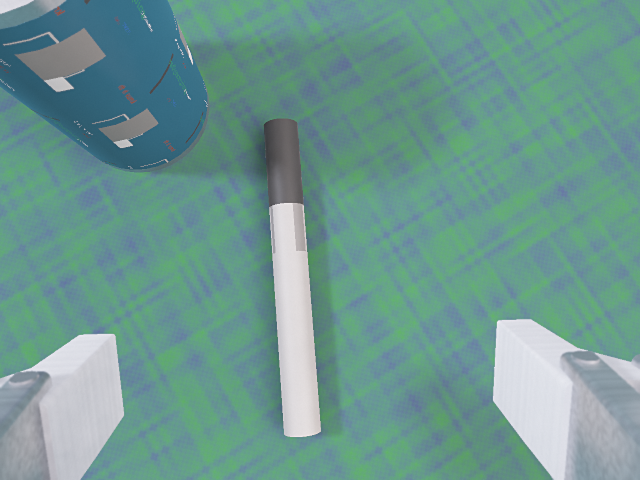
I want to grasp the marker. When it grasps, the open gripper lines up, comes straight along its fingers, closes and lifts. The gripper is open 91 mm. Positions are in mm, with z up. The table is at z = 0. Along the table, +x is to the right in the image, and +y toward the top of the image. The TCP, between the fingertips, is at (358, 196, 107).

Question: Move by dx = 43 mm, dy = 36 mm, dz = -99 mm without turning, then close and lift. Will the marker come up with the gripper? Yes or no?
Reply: No

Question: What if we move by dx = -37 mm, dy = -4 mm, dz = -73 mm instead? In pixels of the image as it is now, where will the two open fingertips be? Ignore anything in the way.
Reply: (95, 362) and (330, 353)

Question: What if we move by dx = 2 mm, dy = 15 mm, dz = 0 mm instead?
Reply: (133, 311) and (500, 298)

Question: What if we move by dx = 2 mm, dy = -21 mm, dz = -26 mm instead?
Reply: (156, 441) and (471, 428)

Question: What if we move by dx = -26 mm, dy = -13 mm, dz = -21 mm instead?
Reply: (51, 415) and (377, 402)
